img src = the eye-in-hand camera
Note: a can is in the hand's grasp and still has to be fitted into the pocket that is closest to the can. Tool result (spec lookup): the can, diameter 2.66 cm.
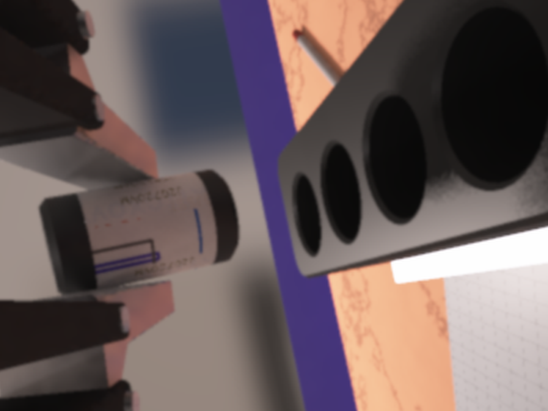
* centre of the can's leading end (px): (223, 214)
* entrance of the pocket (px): (339, 192)
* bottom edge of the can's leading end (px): (231, 252)
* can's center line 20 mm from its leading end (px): (156, 228)
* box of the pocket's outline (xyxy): [321, 144, 359, 240]
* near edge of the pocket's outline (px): (358, 189)
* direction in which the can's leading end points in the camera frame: [0.93, -0.21, 0.29]
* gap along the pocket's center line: 34 mm
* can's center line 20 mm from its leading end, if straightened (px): (154, 226)
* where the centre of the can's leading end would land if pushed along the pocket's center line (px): (335, 194)
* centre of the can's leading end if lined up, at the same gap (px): (225, 213)
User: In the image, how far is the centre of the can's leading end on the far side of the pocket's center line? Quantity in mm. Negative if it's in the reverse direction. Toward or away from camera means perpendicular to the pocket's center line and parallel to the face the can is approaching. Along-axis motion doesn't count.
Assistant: +3
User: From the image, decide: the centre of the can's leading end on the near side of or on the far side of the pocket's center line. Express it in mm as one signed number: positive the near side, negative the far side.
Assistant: -3
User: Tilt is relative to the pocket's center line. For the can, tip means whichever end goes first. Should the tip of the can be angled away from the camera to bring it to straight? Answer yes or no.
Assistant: no
